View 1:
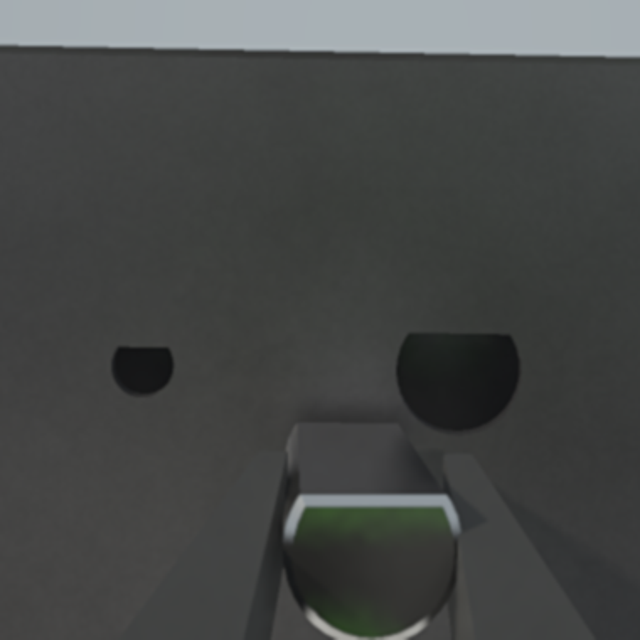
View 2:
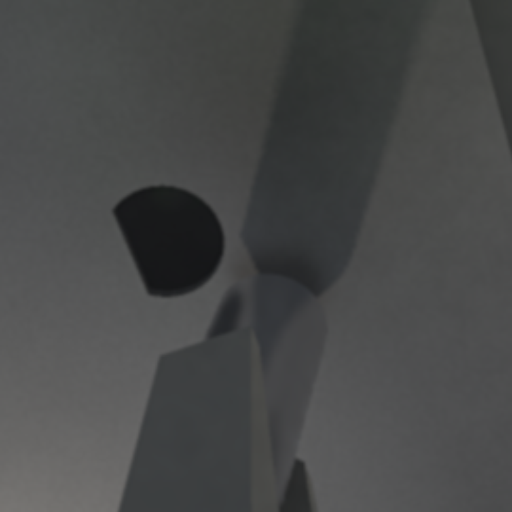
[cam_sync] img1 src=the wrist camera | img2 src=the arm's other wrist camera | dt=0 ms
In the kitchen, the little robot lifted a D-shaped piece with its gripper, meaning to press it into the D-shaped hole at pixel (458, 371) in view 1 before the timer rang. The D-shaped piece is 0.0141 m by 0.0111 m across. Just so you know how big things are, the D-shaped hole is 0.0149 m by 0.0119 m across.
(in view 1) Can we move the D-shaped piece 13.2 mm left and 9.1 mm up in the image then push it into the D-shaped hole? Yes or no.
No. That move goes the wrong way. Tilt the D-shaped piece's tail end 4 degrees left and 7 degrees down in the image, pivoting on its leading end. Shift the D-shaped piece 13.2 mm right and 9.1 mm up in the image. Then push it straight in.
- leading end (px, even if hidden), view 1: (346, 458)
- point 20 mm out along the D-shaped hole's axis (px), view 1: (471, 412)
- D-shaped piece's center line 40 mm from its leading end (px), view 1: (368, 535)
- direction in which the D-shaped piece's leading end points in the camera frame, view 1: [-0.08, 0.19, 0.98]
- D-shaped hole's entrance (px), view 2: (163, 242)
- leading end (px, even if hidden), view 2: (270, 324)
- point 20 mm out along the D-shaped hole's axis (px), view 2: (148, 318)
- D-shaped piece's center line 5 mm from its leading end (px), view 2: (264, 343)
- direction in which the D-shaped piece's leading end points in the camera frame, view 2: [0.22, -0.48, 0.85]
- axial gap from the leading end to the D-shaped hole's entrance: 3.7 mm
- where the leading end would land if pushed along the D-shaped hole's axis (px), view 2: (271, 310)
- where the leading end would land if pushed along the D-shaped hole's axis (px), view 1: (347, 450)

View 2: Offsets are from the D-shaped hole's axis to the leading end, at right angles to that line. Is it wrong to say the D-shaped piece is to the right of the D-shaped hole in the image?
No
